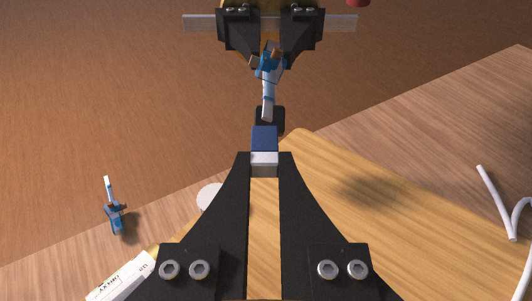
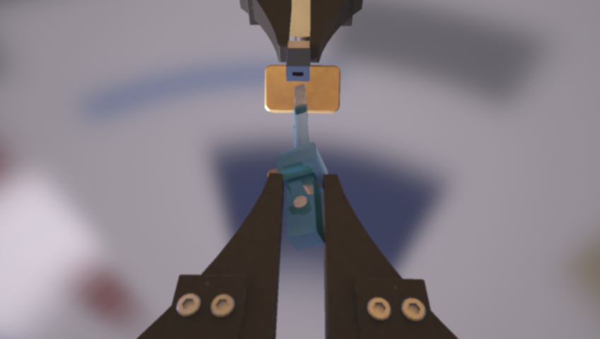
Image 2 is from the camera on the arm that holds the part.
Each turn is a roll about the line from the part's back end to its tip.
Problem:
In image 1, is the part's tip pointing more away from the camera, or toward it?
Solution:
toward
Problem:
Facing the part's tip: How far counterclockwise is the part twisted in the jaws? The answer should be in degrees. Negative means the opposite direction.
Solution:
-21
